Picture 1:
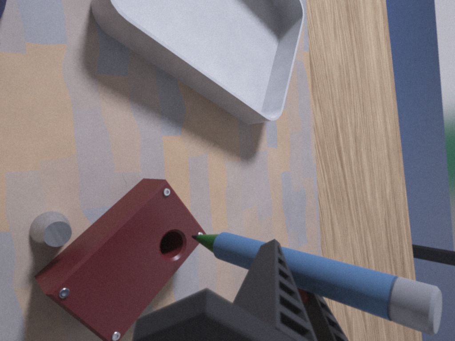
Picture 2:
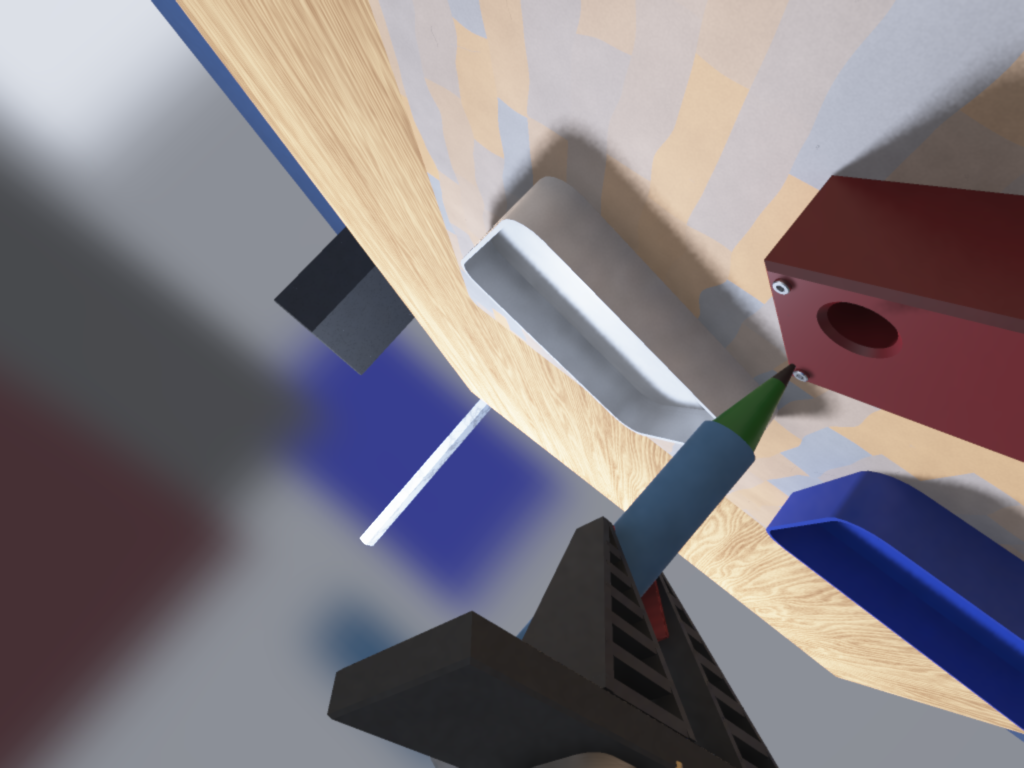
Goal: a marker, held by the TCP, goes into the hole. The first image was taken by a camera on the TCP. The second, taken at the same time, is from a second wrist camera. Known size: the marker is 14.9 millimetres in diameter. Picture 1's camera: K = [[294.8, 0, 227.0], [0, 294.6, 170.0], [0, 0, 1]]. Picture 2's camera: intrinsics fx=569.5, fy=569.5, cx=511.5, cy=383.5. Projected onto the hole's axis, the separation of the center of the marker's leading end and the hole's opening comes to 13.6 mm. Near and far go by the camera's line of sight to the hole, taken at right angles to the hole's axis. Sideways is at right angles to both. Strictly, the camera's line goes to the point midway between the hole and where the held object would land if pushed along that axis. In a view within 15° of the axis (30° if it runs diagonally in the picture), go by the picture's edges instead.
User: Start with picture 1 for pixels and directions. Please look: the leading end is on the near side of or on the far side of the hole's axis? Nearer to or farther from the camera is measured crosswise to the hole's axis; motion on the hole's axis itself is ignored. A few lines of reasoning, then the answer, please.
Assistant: Picture 1: leading end at (192, 236), hole at (173, 245)
Picture 2: leading end at (793, 365), hole at (857, 330)
Let g be the gap along the axis, d the offset away from picture 1's camera, and s the offset downward in picture 1
s ≈ -8.7 mm
In picture 1 it looks 8.8 mm out along the axis: 0.55 g + 0.83 d + 0.03 s = 8.8
In picture 2 it looks 14.4 mm out along the axis: 0.85 g - 0.35 d - 0.4 s = 14.4
Solving: g = 13.6 mm, d = 1.9 mm
Answer: far side
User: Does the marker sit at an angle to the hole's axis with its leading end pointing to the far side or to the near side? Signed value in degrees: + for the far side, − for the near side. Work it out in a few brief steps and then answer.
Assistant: If it were straight, the marker would be seen about 37° from end-on
It's seen about 40° from end-on
Its back end leans 40 - 37 = 3° to the far side, so its leading end points to the near side
Answer: -3
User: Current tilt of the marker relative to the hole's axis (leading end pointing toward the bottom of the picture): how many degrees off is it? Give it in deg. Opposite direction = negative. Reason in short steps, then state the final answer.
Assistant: Leading end at (192, 236)
50 mm back along its center line: (256, 255)
If it were straight, that would be at (252, 253)
The difference has a component of 0.4 px toward the bottom of the picture
At about 2.13 px/mm, that's 0.4 / 2.13 = 0.2 mm
Its back end leans asin(0.2 / 50) = 0° that way
Answer: 0
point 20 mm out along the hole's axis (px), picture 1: (191, 251)
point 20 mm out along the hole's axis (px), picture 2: (811, 392)
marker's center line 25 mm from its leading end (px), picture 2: (732, 436)
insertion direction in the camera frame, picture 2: [0.64, -0.75, 0.16]
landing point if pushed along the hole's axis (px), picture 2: (823, 325)
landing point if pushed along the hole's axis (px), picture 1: (180, 232)
